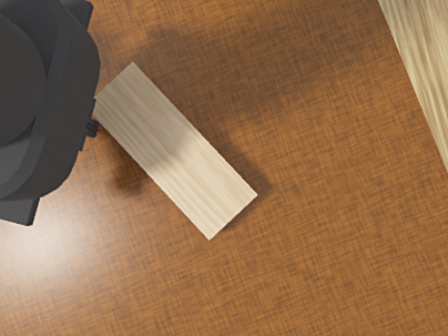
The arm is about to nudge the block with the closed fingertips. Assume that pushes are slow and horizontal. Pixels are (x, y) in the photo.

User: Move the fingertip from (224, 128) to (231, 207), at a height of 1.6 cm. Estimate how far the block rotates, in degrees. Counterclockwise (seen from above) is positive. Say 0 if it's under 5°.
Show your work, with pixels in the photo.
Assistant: In the photo, it goes mostly down.
The center of mass is at (173, 152).
The push's line passes right of the center of mass.
Pushing down, right of the center of mass, turns it clockwise.
Answer: -19
